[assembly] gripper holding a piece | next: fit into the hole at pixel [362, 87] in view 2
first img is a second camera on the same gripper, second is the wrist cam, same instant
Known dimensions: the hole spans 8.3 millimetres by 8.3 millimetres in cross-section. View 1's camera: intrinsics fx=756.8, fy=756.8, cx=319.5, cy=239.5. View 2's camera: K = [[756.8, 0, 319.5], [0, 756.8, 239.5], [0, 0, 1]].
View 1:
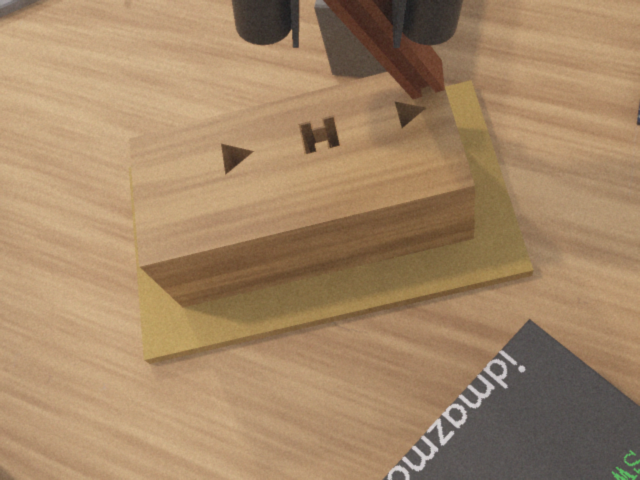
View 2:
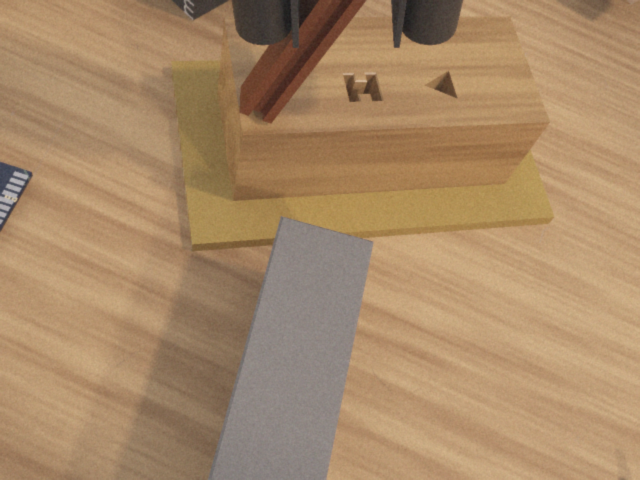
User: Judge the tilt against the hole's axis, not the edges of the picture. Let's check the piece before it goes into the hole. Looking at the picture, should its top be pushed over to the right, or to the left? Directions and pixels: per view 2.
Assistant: Left
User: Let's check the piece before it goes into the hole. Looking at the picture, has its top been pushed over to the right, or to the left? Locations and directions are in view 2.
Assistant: Right
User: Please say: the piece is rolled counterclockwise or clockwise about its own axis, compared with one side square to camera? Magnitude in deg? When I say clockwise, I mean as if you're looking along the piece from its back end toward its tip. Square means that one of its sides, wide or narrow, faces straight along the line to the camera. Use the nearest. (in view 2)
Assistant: Counterclockwise, 25 degrees
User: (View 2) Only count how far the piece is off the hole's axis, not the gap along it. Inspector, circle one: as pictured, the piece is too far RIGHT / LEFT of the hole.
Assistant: Left
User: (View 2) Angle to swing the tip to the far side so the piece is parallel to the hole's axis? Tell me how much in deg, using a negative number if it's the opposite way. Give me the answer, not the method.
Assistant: 8
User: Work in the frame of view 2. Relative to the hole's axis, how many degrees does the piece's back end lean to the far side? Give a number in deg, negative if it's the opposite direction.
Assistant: 8
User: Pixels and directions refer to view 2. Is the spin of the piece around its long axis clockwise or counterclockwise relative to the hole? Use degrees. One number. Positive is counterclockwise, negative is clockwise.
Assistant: -10
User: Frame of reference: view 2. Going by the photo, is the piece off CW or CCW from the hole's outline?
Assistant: It's off 10° CW.
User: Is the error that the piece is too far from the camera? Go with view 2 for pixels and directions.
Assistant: No
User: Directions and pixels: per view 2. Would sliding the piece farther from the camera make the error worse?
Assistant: No
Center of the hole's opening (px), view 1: [319, 134]
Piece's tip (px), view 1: [428, 81]
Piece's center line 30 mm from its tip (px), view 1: [372, 14]
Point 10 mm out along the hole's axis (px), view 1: [311, 111]
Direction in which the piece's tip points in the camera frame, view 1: [0.50, 0.29, 0.82]
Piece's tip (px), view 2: [254, 106]
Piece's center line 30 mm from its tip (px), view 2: [318, 18]
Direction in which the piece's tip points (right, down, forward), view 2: [-0.50, 0.47, 0.73]
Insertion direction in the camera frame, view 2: [-0.18, 0.47, 0.87]
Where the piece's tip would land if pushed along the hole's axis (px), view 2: [254, 110]
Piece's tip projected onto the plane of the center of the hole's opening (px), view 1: [428, 85]
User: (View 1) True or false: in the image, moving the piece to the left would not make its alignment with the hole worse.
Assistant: True
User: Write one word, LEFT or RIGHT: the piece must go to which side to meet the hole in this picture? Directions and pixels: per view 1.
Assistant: LEFT
